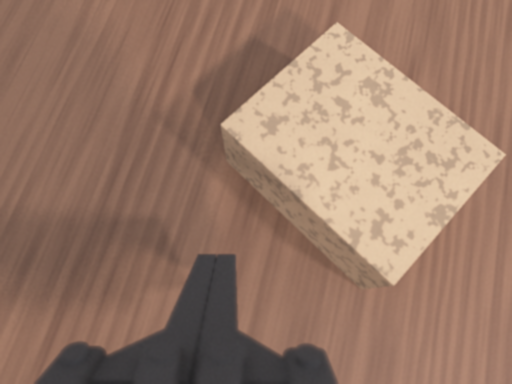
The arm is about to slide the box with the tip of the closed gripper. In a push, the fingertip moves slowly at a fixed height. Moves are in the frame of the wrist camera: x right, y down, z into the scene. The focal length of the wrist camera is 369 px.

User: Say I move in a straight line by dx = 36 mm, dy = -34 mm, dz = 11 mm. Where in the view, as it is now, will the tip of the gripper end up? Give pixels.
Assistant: (330, 175)

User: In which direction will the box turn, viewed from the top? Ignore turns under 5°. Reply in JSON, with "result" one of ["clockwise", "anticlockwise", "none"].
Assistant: {"result": "none"}
